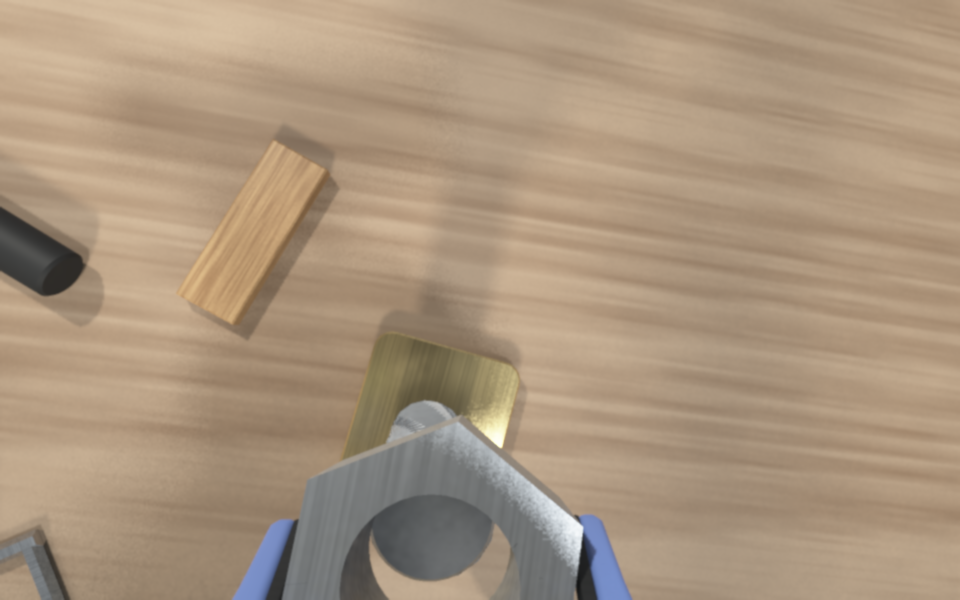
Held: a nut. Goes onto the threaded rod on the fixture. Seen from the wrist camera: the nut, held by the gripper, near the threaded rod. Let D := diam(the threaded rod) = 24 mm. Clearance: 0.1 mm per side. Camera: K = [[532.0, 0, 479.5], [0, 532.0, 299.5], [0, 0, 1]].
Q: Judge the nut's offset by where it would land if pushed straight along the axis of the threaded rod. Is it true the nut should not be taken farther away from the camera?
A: Yes
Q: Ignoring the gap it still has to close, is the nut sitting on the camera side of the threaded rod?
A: No
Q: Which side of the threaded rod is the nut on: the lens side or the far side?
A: the far side
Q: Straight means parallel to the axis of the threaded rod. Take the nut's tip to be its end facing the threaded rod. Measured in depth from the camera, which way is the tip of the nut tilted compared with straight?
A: Away from the camera
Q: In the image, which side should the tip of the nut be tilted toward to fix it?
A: Left
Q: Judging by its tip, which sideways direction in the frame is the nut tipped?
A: Right
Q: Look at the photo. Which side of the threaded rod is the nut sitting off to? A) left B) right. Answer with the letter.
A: B
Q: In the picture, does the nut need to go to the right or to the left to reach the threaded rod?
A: It needs to go to the left.
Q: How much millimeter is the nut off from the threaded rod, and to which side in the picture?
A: 0.8 mm to the right
